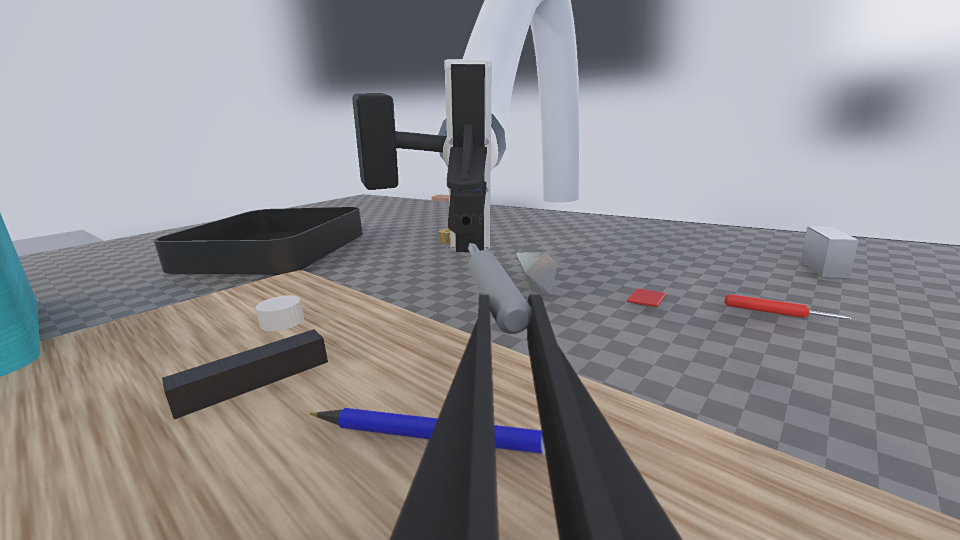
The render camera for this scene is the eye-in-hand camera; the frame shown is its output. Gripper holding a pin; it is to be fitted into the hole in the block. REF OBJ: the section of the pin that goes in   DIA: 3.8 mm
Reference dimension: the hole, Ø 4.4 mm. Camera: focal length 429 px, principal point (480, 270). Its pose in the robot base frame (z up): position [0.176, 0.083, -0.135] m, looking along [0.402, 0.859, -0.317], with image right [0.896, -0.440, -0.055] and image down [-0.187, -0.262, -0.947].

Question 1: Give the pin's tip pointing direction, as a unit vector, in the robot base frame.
[0.24, 0.97, 0.08]
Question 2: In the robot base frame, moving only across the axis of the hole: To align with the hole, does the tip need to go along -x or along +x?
-x
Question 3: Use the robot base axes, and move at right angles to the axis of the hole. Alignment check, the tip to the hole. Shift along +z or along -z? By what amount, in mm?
3.5 mm +z
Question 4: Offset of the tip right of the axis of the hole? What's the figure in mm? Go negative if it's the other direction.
2.8
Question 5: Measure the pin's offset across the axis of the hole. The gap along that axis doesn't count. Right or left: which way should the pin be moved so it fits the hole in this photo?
left
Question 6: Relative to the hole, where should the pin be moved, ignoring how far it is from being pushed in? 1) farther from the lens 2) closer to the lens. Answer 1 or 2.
2
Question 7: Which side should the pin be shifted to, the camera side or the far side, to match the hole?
The camera side, 3.2 mm.
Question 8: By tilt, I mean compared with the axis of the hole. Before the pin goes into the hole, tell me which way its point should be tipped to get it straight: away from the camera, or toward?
Toward
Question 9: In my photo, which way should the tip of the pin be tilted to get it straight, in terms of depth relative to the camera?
Toward the camera
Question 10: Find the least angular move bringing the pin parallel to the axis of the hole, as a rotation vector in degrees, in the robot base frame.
[1, 1, -13]
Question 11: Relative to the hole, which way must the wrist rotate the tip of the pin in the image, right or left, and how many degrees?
Right, 12 degrees
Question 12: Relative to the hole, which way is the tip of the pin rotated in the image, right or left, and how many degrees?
Left, 12 degrees
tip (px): (469, 243)
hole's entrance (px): (466, 220)
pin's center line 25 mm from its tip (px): (482, 263)
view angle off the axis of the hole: 17°
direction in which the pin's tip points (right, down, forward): [-0.21, -0.37, 0.90]
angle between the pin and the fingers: 13°
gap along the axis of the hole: 23.3 mm
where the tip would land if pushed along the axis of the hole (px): (471, 227)
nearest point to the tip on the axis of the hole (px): (464, 236)
